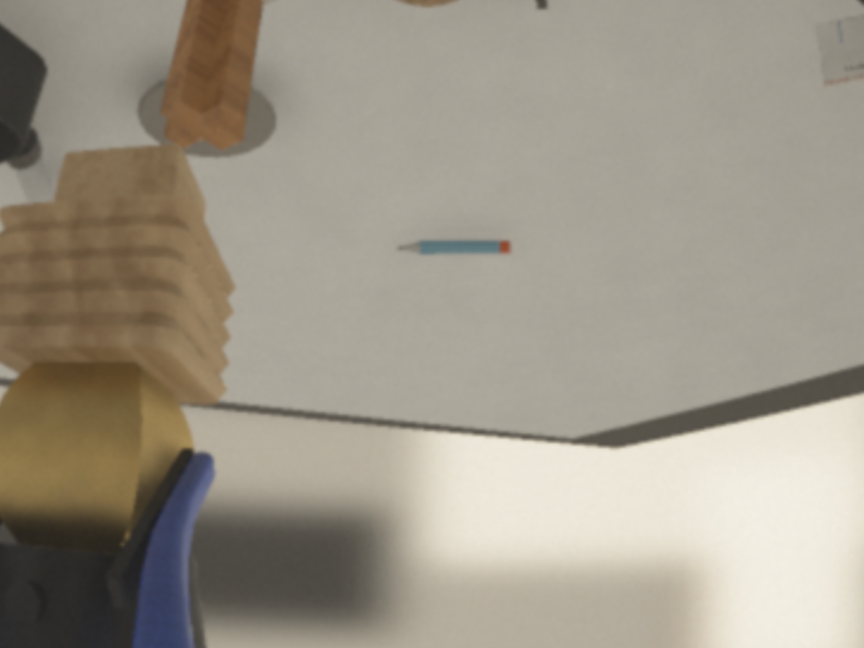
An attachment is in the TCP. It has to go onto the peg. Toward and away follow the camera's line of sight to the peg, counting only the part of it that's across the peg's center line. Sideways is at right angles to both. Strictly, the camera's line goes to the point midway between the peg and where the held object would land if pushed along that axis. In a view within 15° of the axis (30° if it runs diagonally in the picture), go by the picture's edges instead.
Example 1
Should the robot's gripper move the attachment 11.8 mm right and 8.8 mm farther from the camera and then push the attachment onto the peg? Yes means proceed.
No. Turn the attachment 35 deg counterclockwise, as seen from its back end. Then make that move, and push it straight on.

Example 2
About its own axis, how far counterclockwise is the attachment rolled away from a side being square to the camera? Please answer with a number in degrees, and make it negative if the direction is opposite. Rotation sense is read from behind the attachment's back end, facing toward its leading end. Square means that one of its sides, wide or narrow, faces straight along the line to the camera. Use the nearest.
23
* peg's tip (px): (201, 133)
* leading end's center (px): (138, 179)
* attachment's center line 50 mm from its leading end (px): (102, 425)
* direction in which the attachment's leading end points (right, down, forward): [0.02, -0.98, 0.21]
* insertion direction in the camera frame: [0.02, -0.98, 0.21]
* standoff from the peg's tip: 19.6 mm
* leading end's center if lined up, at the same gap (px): (189, 207)
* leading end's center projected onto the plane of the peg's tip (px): (153, 103)
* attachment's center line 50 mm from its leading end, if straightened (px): (102, 425)
